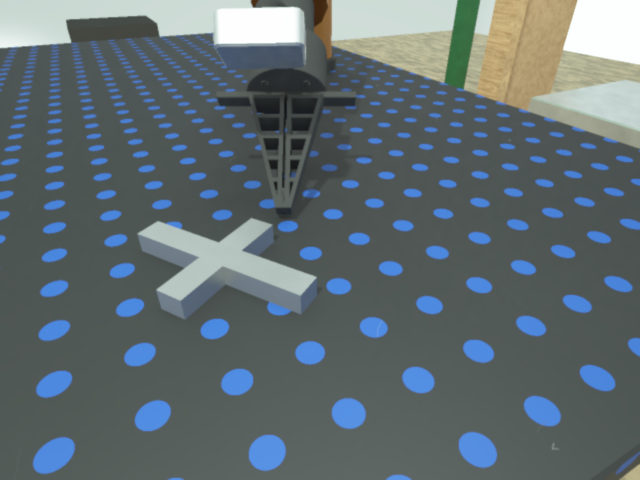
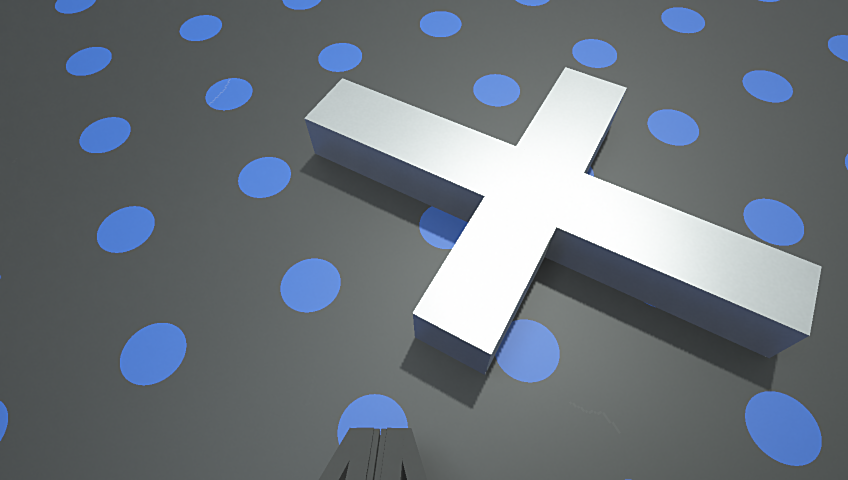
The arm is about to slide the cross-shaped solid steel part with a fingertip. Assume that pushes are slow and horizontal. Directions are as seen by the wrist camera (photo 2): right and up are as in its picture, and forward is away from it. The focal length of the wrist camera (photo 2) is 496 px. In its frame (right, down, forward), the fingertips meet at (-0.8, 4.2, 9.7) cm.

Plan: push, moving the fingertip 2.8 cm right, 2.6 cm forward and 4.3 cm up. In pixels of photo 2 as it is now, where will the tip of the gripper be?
(504, 238)

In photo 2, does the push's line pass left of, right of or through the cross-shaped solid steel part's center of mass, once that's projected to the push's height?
Through it

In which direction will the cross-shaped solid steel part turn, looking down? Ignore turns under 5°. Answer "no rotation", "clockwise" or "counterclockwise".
no rotation
